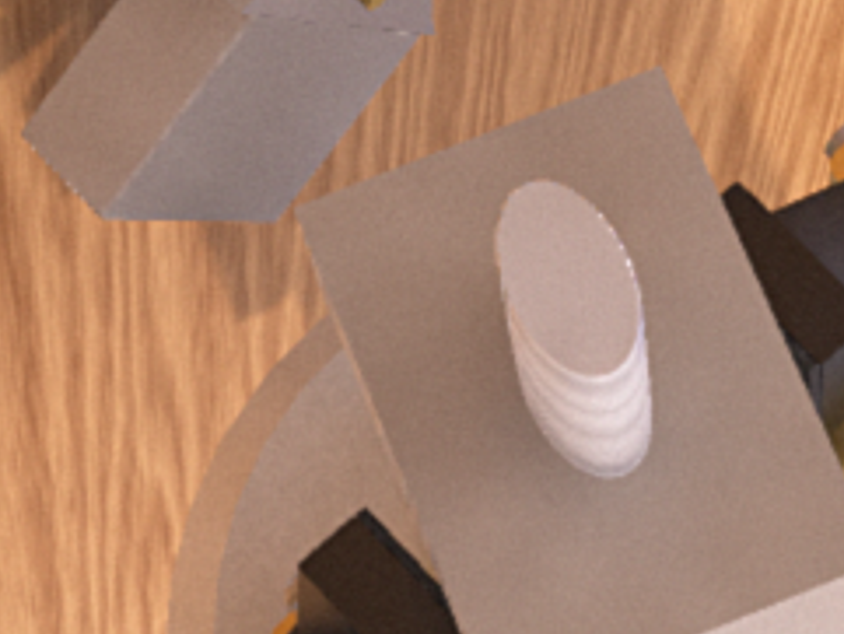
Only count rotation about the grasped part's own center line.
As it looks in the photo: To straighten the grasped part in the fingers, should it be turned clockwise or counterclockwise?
Counterclockwise
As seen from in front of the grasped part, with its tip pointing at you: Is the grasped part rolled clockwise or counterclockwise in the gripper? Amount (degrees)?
20.4° clockwise
